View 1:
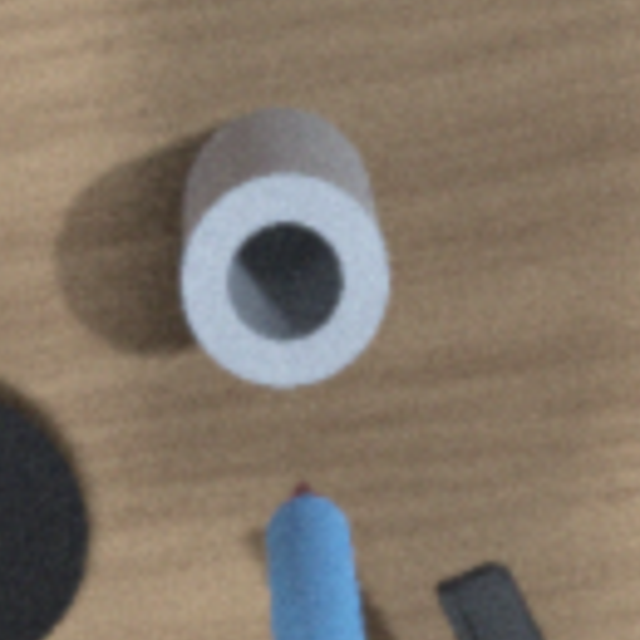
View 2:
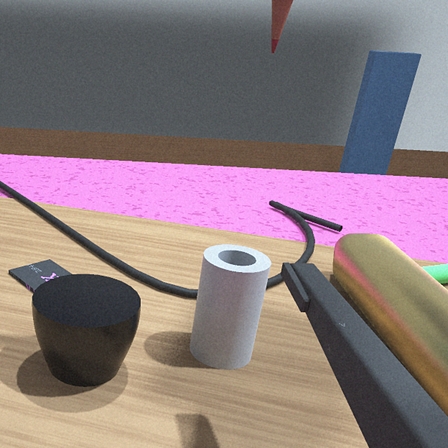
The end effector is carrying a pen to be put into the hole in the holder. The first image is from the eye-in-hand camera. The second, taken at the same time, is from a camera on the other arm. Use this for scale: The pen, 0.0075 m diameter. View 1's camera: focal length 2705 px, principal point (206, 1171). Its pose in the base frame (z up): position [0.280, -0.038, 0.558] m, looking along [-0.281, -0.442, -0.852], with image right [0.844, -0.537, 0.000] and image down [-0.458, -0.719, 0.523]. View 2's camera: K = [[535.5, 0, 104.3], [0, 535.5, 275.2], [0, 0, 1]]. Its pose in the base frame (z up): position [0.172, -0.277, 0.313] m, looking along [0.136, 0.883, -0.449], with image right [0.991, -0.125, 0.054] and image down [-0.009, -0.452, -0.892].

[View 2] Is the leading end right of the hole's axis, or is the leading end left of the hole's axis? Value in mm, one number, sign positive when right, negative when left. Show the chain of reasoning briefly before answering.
Leading end at (272, 53), hole at (237, 257)
Gap along the axis ≈ 69.2 mm
Pushed straight in, it lands at (235, 260)
Its miss has a component of 1.1 px left
Scale that way ≈ 2.84 px/mm
Offset = 1.1 / 2.84 = 0.4 mm
Answer: -0.4
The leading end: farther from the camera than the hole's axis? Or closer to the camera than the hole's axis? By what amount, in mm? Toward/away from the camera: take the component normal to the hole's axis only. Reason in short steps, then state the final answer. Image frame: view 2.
View 2: leading end at (272, 53), hole at (237, 257)
View 1: leading end at (302, 484), hole at (285, 282)
Let g be the gap along the axis, d the offset away from view 2's camera, and s the offset to the right in view 2
s ≈ -0.4 mm
In view 2 it looks 62.7 mm out along the axis: 0.92 g + 0.39 d = 62.7
In view 1 it looks 18.4 mm out along the axis: 0.23 g - 0.97 d - 0.03 s = 18.4
Solving: g = 69.2 mm, d = -2.5 mm
Answer: 2.5 mm closer
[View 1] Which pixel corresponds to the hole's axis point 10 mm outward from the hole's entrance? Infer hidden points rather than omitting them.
(287, 303)
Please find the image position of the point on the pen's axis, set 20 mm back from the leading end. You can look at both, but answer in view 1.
(309, 552)
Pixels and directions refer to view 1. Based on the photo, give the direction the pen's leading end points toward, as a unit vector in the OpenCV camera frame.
[0.00, -0.52, 0.85]
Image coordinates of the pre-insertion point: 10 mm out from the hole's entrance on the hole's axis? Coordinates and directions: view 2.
(241, 232)
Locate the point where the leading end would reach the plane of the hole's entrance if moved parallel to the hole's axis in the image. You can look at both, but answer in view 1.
(284, 302)
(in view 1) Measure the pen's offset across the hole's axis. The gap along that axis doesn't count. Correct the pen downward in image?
No
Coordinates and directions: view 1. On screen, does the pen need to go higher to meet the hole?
Yes
